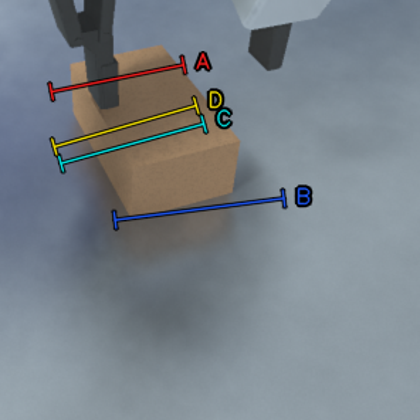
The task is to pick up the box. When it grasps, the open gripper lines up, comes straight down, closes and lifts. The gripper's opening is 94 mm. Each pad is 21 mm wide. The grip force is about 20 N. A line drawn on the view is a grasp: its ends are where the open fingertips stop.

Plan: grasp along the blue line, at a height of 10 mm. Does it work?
No.
